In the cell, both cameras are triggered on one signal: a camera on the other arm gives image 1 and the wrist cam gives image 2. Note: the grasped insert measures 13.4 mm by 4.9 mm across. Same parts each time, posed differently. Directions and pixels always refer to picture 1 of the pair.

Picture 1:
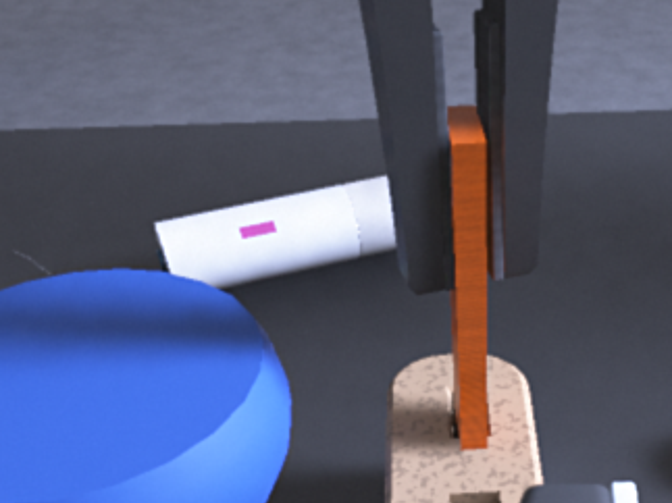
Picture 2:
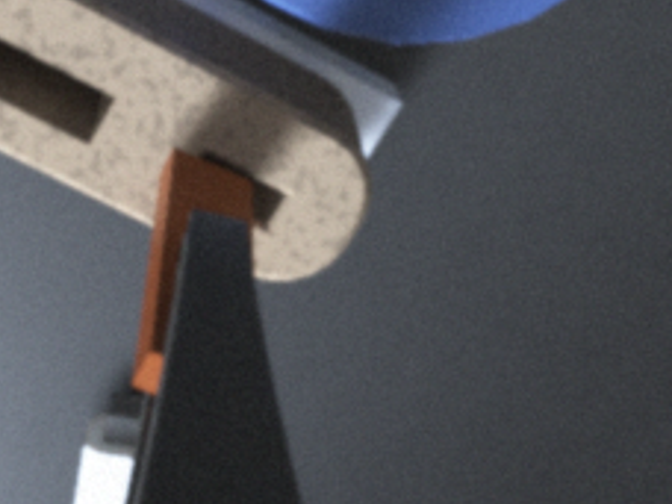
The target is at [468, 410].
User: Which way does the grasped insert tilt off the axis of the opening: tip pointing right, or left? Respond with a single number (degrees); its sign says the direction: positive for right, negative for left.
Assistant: -1.0
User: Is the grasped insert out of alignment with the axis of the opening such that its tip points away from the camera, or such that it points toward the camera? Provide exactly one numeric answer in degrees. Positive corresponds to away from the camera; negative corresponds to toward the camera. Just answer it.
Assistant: 0.0
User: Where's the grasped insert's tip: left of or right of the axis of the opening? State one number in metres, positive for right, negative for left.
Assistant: 0.0003
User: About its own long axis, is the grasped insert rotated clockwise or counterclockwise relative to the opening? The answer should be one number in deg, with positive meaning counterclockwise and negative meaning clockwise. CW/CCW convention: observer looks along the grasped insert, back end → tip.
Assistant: 3.2
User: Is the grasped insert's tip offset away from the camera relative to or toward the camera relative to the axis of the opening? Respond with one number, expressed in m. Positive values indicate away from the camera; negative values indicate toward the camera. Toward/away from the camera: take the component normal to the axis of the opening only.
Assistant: -0.0053
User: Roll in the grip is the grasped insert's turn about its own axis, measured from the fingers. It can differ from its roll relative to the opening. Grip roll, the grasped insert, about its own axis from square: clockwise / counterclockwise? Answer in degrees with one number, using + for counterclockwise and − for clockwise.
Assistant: -11.5

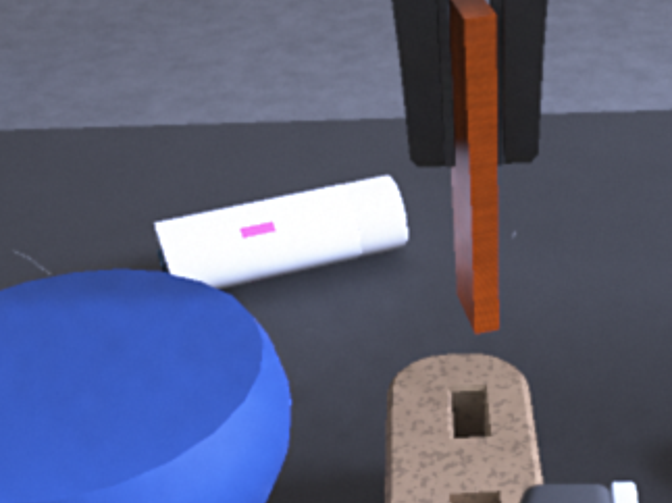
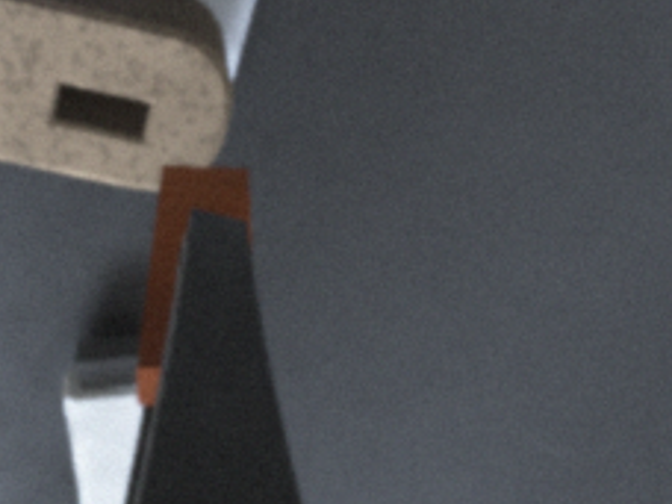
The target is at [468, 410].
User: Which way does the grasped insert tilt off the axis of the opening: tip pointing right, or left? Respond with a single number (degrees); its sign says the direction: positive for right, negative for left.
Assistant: -0.2
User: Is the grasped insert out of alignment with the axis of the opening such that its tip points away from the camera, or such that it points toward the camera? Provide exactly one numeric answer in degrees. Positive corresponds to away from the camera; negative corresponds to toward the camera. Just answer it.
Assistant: 3.3
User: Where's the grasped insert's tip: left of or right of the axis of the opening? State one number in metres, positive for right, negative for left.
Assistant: 0.0026
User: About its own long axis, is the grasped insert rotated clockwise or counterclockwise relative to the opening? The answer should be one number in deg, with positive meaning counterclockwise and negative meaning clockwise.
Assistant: 12.5
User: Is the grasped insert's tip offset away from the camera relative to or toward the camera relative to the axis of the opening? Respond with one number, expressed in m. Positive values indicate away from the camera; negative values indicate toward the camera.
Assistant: 0.0175
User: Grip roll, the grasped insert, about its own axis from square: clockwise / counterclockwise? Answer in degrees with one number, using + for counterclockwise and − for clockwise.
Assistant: 12.5

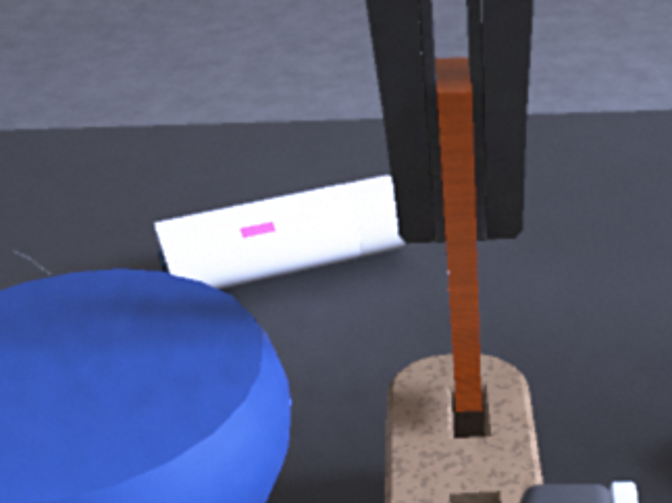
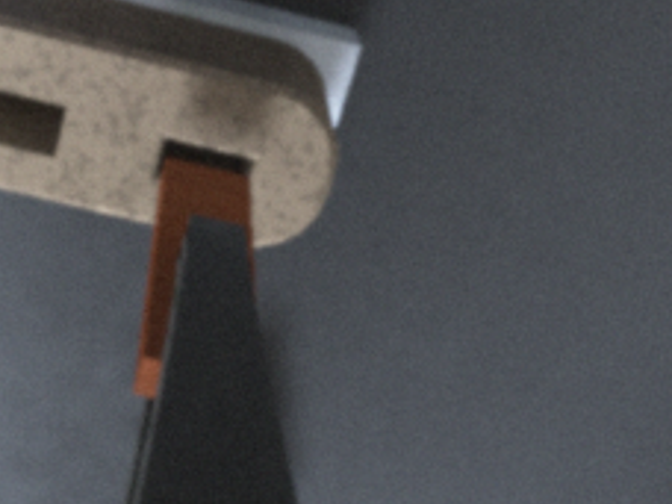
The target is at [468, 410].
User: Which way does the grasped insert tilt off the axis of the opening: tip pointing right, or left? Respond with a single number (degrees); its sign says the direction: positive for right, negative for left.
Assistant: 0.0
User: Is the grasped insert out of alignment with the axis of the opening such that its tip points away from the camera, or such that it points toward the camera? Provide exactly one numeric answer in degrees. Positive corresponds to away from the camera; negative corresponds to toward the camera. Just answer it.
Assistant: 0.0
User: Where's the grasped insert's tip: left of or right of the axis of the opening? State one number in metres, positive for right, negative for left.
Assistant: 0.0000
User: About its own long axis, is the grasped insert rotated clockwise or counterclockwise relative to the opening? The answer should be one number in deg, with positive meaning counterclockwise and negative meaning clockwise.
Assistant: 0.0
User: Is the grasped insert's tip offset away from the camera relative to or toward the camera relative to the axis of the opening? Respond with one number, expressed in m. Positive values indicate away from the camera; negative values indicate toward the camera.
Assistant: 0.0000
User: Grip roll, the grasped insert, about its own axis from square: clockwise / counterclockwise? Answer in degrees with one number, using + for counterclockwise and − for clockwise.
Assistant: 0.0

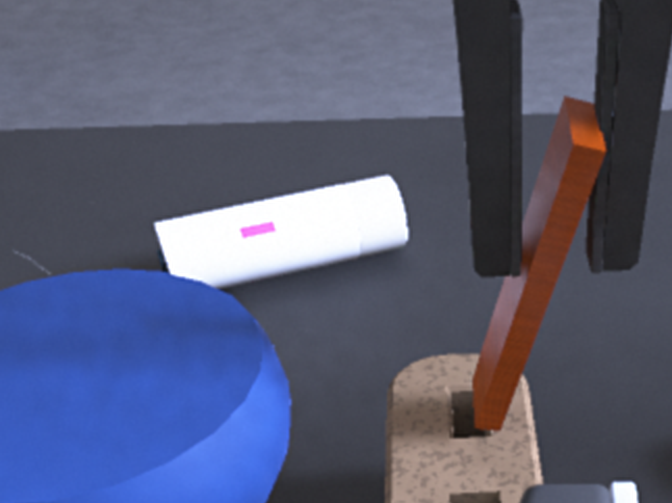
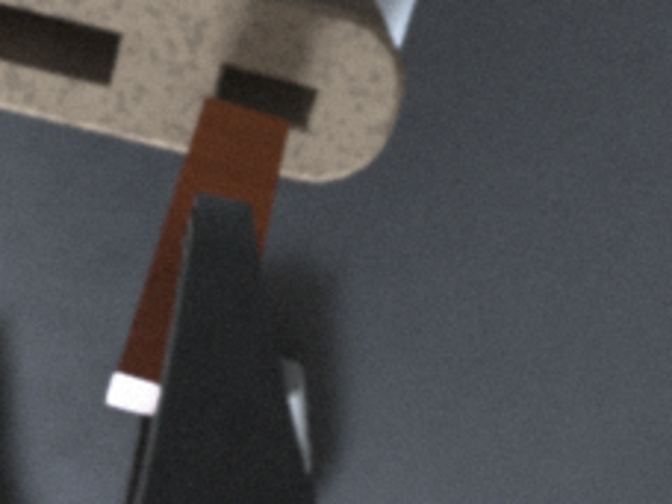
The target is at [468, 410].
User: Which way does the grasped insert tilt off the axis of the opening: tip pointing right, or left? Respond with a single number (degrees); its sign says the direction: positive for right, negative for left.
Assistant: -15.8
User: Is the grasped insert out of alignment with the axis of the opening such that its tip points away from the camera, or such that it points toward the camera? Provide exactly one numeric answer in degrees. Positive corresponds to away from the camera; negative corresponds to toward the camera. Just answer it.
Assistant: 5.6
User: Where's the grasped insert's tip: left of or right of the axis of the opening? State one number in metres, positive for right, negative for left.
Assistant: 0.0034
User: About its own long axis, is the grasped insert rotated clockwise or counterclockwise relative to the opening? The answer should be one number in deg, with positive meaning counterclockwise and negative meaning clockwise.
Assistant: 0.1
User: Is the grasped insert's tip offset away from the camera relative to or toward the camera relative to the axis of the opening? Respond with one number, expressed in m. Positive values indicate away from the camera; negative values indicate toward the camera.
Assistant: -0.0026
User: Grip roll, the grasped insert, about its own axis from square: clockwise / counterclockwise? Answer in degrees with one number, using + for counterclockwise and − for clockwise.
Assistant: -0.8

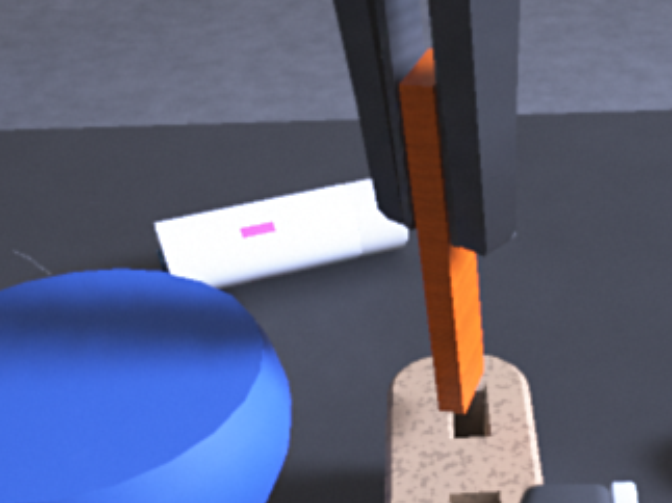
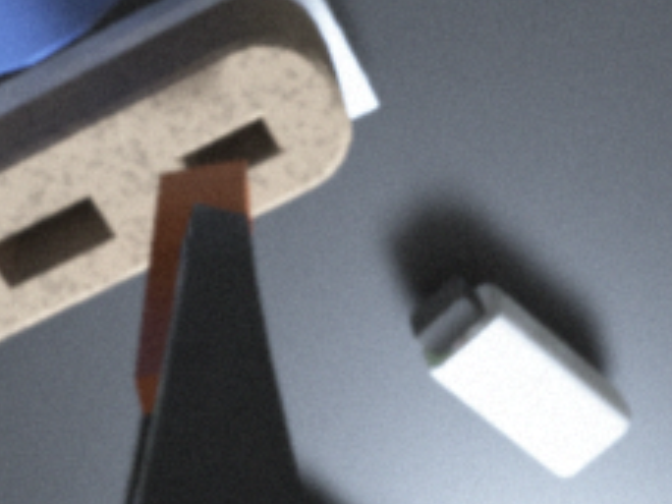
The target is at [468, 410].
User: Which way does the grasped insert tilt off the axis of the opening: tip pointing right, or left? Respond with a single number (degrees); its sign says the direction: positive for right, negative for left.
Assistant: 2.1
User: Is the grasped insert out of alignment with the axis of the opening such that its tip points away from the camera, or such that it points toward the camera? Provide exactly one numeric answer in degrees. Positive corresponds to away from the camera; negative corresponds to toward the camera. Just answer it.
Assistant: 0.1
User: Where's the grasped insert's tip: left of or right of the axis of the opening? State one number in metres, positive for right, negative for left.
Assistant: -0.0011
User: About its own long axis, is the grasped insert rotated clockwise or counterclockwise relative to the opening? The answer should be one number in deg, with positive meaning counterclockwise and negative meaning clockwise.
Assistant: -18.9
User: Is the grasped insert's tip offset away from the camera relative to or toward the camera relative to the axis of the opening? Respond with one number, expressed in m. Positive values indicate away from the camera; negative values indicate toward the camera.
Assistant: -0.0040
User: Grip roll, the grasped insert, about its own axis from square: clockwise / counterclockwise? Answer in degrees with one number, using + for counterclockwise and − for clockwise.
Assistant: 24.3
